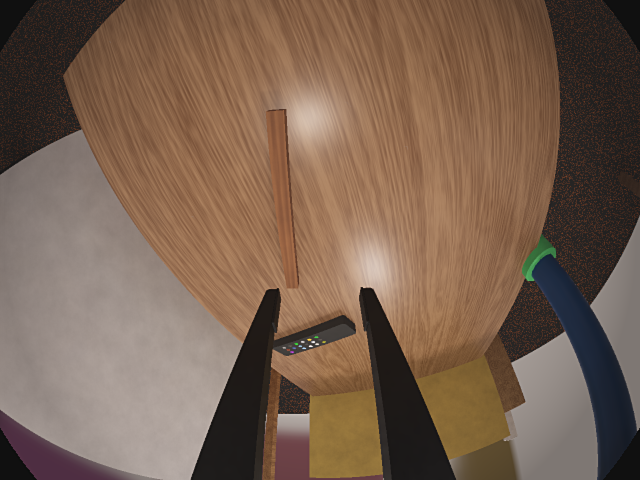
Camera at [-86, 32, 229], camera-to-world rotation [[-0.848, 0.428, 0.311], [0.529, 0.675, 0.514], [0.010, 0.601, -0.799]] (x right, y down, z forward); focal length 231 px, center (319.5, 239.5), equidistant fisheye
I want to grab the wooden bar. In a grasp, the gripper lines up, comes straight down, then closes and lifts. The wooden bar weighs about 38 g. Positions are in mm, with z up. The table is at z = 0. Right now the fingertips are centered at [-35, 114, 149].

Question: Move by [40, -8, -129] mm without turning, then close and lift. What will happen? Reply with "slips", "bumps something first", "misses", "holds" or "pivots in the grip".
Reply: misses

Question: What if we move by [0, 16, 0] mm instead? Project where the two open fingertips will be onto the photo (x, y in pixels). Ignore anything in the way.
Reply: [297, 308] and [370, 306]

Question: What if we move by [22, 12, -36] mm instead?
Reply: [272, 273] and [332, 273]

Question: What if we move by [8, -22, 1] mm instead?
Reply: [242, 275] and [326, 276]

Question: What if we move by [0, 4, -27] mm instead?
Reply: [289, 264] and [356, 263]

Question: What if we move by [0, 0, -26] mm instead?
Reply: [285, 261] and [353, 260]

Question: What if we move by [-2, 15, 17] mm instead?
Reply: [297, 331] and [377, 329]

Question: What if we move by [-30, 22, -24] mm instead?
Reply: [344, 267] and [408, 265]

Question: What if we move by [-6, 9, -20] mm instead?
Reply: [300, 273] and [369, 272]
